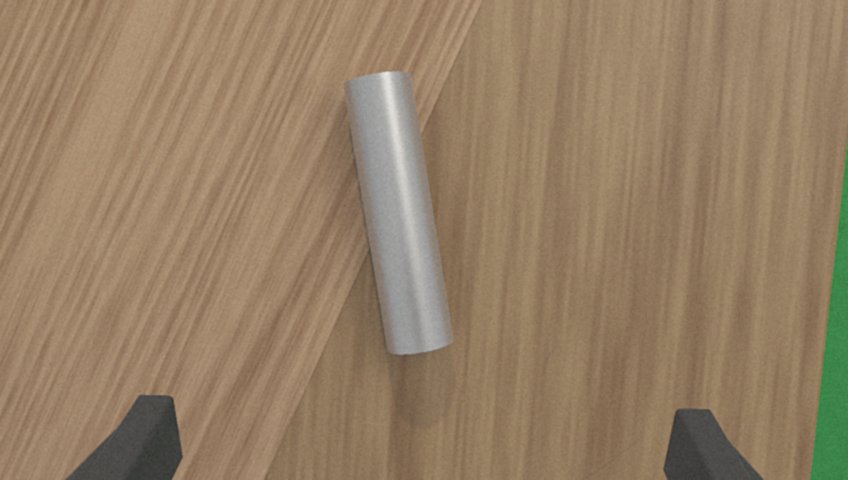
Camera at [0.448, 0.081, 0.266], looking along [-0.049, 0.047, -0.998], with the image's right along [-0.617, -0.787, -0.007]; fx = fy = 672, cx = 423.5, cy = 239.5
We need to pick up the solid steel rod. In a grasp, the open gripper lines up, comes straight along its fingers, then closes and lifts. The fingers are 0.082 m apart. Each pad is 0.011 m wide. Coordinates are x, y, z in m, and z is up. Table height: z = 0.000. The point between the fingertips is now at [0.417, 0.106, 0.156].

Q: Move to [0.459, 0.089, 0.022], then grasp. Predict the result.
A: It slips out of the fingers as they lift.

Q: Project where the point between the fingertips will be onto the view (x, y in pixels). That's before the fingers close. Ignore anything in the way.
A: [393, 184]

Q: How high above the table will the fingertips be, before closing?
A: 0.022 m

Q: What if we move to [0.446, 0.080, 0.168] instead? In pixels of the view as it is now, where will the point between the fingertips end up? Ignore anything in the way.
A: [445, 199]

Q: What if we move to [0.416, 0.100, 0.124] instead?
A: [450, 365]

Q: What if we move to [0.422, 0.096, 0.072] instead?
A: [444, 296]
